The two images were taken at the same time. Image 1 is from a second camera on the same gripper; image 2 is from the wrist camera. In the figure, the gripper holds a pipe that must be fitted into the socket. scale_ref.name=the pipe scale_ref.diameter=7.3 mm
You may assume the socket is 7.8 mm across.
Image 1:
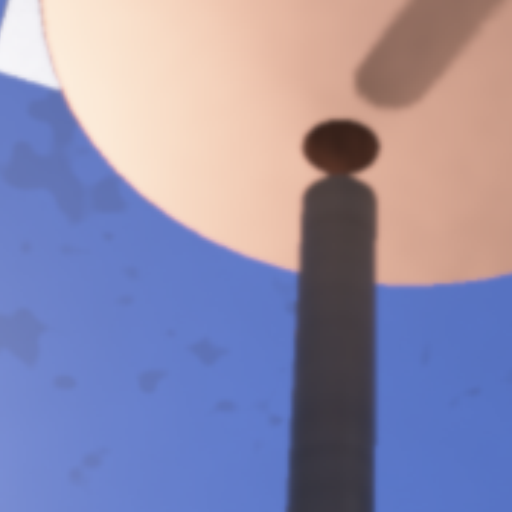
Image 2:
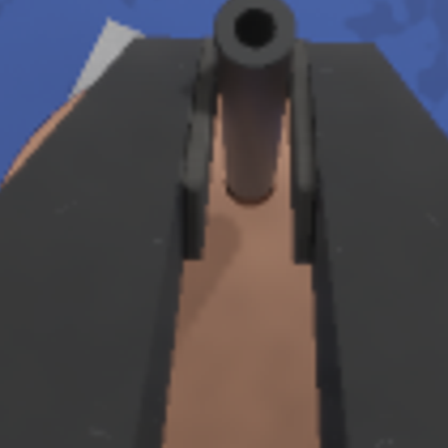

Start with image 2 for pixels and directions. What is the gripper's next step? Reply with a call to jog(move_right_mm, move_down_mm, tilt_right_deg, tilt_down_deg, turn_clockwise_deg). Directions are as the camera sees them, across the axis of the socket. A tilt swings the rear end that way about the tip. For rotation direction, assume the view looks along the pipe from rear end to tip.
jog(0.0, -0.2, 0, 0, 0)
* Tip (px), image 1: [339, 201]
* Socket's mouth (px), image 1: [340, 147]
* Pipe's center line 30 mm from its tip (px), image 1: [332, 460]
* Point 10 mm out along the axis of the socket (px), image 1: [338, 221]
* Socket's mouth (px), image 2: [250, 182]
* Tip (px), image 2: [250, 174]
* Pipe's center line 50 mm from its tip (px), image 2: [253, 86]
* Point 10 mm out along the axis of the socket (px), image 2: [250, 170]
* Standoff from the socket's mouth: 7.6 mm
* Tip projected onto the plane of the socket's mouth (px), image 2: [250, 183]
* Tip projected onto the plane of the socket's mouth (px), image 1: [340, 146]
